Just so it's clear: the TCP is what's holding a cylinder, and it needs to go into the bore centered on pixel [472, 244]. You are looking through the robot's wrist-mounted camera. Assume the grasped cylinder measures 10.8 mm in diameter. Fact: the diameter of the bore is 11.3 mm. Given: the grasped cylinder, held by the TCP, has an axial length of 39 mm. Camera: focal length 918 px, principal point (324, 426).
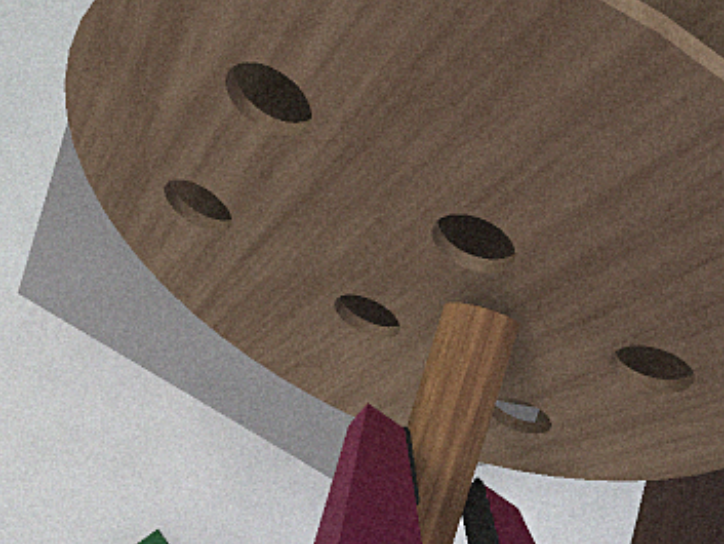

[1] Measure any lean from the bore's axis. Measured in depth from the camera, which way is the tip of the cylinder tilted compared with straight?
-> Toward the camera
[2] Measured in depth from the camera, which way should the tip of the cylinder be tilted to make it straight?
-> Away from the camera
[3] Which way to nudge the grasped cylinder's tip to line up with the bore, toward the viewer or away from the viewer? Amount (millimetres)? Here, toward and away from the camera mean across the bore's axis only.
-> 12 mm toward
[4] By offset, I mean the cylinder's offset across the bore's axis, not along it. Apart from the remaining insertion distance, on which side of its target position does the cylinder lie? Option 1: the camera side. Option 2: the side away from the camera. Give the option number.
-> 2
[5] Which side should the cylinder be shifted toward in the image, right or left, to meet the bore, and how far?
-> Left, 5 mm
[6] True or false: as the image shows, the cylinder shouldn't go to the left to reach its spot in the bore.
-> False
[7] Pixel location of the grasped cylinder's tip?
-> (481, 315)
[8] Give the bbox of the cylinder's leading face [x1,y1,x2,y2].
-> [444, 302, 518, 328]
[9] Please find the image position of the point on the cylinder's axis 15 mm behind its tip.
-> (450, 418)
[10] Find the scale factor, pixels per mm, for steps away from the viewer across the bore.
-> 4.6
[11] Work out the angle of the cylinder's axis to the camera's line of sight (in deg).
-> 78.2
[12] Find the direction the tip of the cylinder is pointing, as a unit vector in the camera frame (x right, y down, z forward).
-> [0.30, -0.95, 0.04]
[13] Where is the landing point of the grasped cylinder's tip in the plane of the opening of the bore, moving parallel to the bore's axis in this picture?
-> (486, 304)
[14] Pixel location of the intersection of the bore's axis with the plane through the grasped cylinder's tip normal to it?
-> (467, 256)
